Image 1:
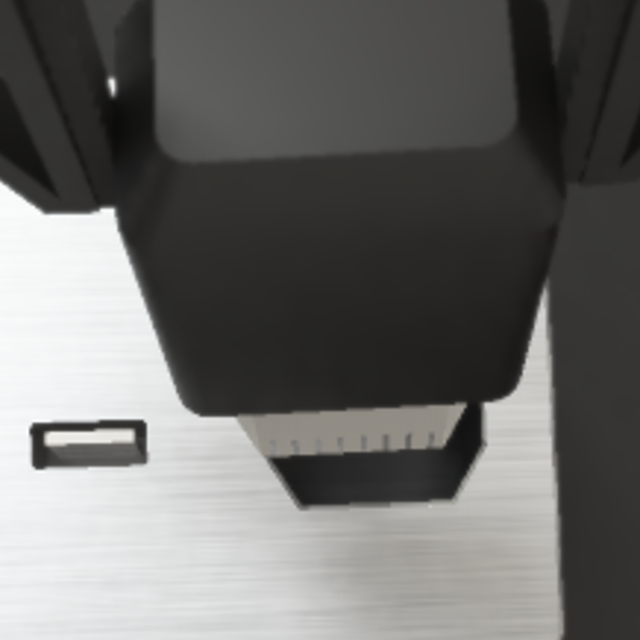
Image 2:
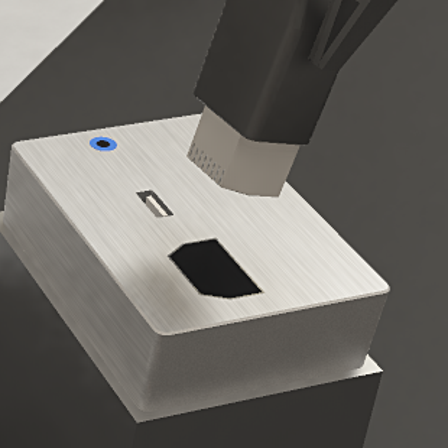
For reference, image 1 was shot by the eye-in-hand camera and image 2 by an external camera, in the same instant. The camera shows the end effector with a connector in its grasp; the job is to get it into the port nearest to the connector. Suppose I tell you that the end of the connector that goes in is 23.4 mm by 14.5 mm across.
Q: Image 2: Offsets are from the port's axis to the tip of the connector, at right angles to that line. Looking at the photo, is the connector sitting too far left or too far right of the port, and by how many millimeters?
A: Too far left, 2 mm
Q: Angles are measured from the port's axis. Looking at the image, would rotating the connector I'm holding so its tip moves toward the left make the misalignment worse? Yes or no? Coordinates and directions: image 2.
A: Yes
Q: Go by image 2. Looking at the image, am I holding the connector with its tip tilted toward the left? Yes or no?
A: Yes
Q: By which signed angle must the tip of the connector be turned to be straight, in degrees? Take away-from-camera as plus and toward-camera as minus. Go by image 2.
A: +11.1°
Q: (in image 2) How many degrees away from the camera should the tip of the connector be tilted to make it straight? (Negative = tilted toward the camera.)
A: 11.1°
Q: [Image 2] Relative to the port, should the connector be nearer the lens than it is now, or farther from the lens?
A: Nearer
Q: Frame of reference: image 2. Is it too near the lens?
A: No
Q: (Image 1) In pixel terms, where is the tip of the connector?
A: [348, 378]
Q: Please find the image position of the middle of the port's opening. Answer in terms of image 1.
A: [374, 434]
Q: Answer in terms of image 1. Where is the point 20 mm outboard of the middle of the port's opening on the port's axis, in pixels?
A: [392, 400]
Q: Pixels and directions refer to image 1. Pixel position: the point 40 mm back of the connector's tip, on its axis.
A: [335, 110]
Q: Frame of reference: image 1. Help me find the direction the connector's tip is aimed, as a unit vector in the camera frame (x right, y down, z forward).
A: [0.02, 0.23, 0.97]
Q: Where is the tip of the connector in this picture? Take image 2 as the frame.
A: [228, 174]
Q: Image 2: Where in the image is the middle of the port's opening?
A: [211, 270]
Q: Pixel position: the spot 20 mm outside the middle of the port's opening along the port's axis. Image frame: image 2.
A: [228, 200]
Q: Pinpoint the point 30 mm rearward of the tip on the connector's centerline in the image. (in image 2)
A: [275, 51]
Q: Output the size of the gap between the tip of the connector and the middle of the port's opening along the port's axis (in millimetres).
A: 24 mm
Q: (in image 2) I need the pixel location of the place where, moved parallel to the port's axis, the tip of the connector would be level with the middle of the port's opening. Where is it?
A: [207, 259]
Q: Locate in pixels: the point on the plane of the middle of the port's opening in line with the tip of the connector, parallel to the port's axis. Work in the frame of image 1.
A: [333, 424]
